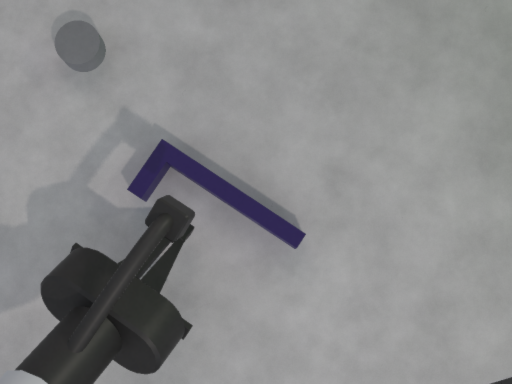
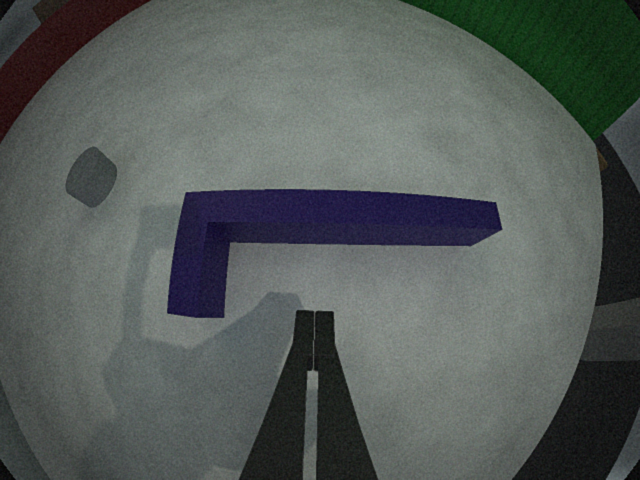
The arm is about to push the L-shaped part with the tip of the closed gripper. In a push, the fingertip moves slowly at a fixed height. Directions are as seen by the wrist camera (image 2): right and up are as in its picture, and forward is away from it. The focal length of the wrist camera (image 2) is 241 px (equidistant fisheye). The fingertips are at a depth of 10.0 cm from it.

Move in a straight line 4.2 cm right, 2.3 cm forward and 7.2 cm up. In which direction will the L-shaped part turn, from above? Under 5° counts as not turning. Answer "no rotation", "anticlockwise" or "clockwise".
anticlockwise
